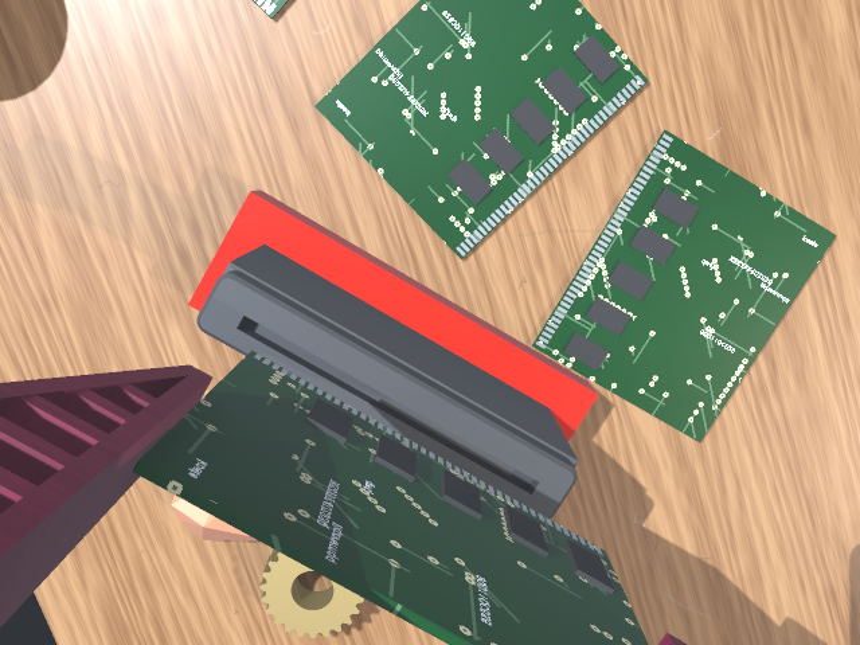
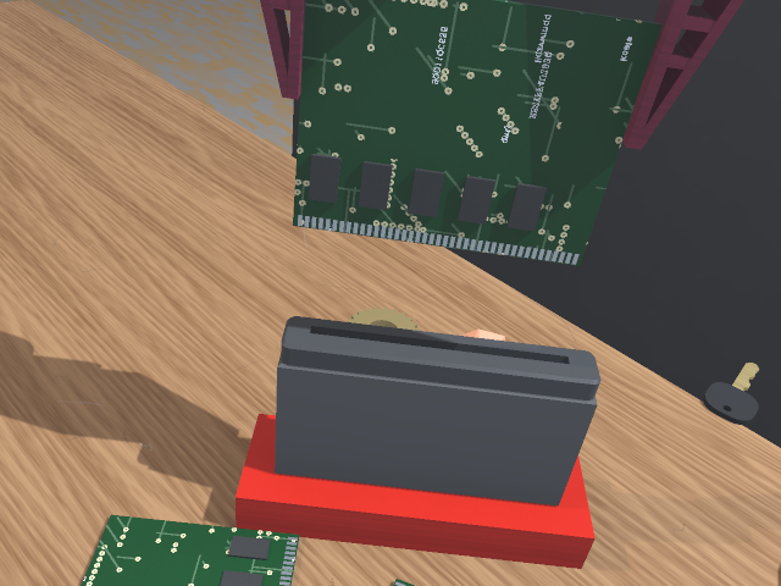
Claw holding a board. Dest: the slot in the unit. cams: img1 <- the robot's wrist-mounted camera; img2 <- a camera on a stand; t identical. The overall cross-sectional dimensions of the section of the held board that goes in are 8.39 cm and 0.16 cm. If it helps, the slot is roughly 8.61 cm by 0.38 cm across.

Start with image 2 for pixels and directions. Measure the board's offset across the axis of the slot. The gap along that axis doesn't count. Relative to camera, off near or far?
Near

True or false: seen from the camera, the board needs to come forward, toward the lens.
False

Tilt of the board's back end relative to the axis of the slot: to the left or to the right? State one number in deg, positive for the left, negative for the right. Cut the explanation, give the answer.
-1
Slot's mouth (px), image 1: (391, 407)
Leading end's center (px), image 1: (430, 455)
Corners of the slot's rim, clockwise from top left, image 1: (243, 315), (539, 482), (531, 494), (236, 328)
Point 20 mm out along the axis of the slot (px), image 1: (388, 430)
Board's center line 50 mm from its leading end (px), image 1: (430, 562)
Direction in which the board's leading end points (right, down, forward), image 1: [0.00, -0.18, 0.98]
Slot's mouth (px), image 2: (440, 344)
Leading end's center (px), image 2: (437, 244)
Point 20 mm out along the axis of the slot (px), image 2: (449, 296)
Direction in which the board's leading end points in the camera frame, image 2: [-0.13, 0.80, 0.59]
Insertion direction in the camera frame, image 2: [-0.11, 0.80, 0.59]
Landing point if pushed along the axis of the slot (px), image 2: (418, 354)
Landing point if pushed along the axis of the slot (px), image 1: (427, 401)

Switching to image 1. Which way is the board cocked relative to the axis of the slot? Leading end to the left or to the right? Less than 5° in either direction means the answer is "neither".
neither
